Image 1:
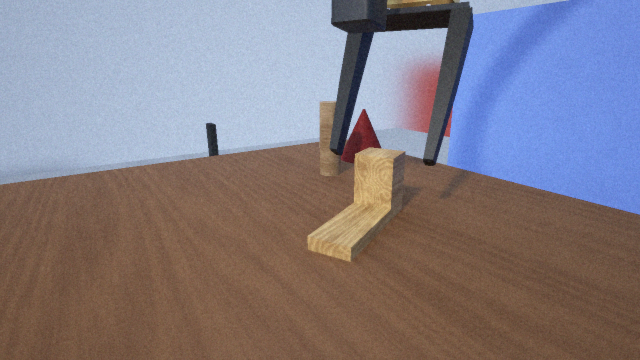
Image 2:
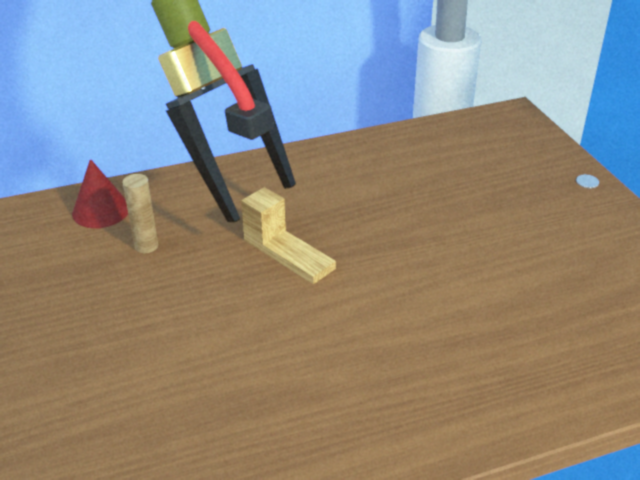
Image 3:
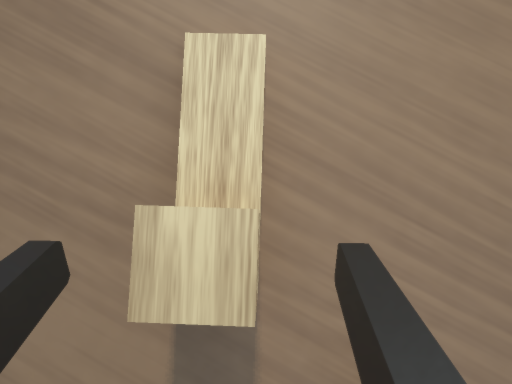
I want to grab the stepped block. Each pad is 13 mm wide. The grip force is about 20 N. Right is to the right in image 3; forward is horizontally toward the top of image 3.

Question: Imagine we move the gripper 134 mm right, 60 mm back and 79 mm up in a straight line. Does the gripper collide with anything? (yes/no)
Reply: no
